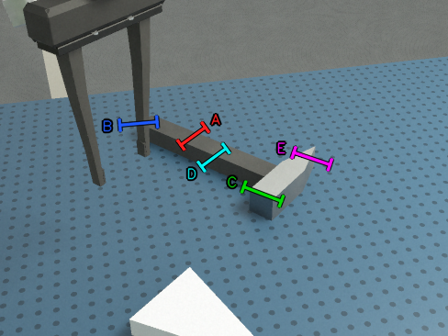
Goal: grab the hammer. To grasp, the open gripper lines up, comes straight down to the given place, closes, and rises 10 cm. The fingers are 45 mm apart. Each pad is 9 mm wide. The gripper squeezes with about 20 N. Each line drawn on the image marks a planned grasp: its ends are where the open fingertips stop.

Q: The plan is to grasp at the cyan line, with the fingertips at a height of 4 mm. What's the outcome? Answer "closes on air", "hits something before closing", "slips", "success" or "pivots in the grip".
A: pivots in the grip
